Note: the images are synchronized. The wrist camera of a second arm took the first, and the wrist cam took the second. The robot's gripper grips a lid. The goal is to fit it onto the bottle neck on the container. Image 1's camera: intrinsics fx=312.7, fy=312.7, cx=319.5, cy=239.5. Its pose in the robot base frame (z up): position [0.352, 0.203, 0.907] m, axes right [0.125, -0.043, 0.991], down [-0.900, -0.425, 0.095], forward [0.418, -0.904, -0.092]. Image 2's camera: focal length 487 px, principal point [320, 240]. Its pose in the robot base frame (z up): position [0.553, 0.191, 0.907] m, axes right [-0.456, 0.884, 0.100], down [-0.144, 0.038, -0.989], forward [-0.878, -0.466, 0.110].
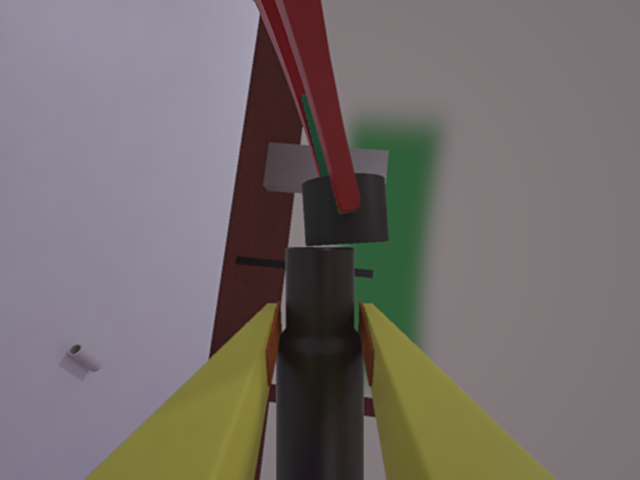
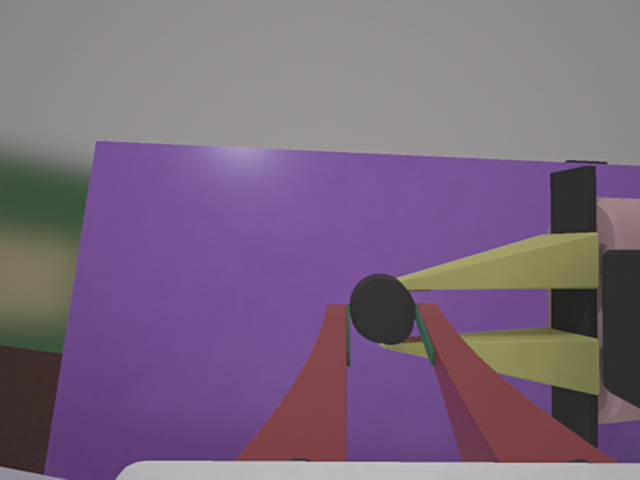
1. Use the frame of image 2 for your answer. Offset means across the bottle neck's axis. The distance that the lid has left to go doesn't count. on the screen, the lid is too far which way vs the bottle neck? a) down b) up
b
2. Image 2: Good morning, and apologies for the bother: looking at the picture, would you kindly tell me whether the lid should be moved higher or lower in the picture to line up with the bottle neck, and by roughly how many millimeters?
Lower, by 7.0 mm
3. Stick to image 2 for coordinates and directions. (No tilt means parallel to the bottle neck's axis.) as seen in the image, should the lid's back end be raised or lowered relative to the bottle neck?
it should be raised.
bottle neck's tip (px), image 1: [320, 247]
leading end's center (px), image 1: [346, 244]
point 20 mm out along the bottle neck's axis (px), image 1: [320, 165]
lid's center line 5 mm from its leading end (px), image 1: [345, 224]
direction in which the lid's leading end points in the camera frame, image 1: [0.06, 1.00, -0.02]
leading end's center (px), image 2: [379, 302]
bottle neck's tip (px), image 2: [390, 322]
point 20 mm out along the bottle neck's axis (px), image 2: [397, 331]
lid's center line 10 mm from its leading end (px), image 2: [381, 307]
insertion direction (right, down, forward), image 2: [0.04, 0.02, 1.00]
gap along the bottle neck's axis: 0.8 mm
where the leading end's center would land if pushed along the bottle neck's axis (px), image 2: [379, 302]
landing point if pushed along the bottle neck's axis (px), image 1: [346, 247]
